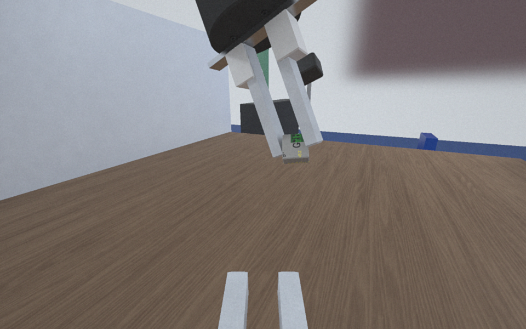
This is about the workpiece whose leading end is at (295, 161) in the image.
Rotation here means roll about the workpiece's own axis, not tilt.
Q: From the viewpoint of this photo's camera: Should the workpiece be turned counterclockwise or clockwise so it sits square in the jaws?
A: counterclockwise
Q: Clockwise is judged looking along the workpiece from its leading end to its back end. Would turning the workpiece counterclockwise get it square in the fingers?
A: yes
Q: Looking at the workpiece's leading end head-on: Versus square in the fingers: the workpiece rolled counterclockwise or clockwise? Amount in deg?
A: clockwise, 26°
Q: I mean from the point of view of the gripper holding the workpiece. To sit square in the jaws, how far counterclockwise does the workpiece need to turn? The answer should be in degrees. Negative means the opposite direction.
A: -26
